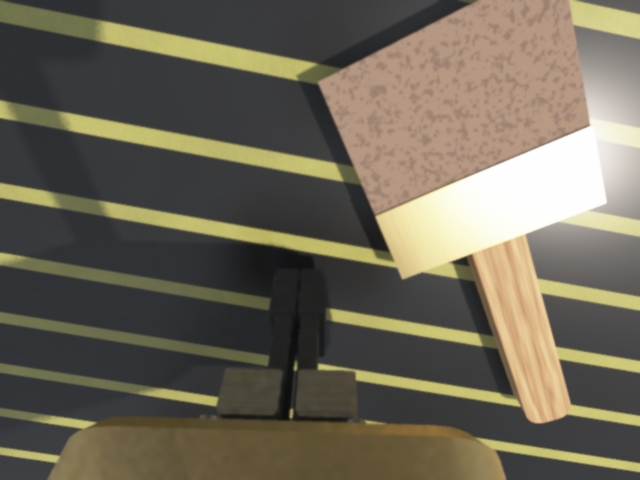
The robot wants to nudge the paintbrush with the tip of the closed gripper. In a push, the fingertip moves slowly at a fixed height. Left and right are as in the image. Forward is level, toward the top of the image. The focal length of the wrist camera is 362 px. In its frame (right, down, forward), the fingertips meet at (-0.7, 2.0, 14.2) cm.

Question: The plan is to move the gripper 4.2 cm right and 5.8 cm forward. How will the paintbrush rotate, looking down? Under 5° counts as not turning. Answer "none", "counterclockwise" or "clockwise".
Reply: clockwise

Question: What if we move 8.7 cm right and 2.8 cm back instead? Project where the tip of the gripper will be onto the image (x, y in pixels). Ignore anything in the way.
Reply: (512, 354)
